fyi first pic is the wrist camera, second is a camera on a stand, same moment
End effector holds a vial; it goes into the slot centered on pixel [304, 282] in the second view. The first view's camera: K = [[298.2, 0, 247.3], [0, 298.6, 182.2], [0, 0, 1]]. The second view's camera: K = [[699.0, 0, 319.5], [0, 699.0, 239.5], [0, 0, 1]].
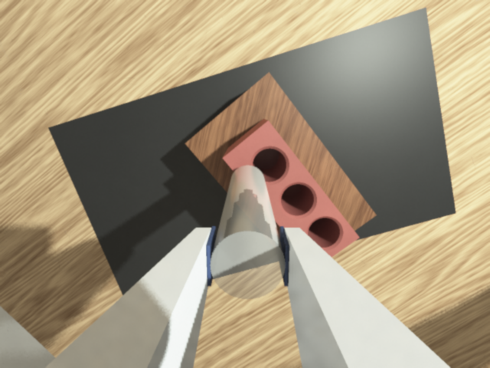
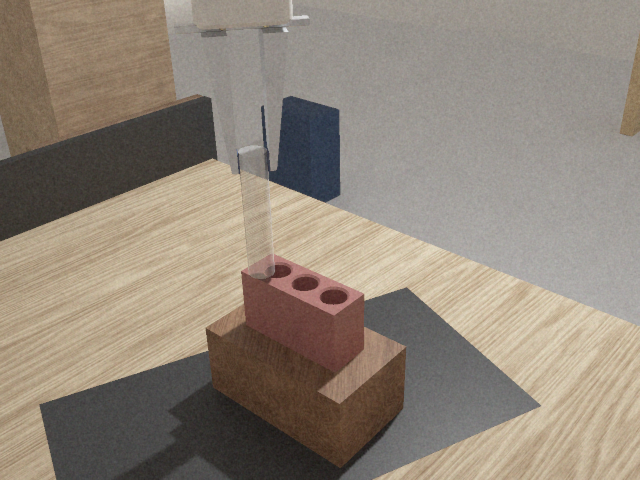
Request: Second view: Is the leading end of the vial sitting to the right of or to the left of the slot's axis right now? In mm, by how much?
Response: Left, 41.1 mm
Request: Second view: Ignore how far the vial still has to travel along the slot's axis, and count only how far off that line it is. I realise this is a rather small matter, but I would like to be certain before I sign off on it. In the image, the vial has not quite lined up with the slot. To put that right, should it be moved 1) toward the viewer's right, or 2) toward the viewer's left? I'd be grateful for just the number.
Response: 1
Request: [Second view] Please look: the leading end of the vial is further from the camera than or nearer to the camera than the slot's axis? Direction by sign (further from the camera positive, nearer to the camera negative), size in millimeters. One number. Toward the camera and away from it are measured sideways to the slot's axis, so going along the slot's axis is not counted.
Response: 12.8
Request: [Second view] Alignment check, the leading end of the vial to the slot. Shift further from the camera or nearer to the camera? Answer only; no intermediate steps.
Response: Nearer
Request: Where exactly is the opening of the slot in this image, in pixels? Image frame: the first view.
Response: (297, 200)
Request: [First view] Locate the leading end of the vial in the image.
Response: (247, 181)
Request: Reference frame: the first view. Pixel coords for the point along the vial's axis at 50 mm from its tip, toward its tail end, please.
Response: (247, 200)
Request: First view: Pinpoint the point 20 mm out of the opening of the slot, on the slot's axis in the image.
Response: (302, 208)
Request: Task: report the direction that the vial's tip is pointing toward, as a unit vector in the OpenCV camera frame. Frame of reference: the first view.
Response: [0.00, -0.23, 0.97]
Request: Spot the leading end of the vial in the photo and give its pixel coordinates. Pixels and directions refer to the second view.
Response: (261, 272)
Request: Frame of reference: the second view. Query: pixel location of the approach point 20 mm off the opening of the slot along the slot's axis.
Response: (304, 264)
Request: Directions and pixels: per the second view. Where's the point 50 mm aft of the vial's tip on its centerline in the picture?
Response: (258, 227)
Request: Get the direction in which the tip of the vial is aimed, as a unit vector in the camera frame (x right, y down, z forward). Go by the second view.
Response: [0.02, 0.87, 0.49]
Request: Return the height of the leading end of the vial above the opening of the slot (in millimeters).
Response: 6.1 mm
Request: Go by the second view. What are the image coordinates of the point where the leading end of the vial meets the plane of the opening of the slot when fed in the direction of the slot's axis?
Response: (262, 277)
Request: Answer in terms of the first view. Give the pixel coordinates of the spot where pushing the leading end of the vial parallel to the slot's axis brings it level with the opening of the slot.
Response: (247, 179)
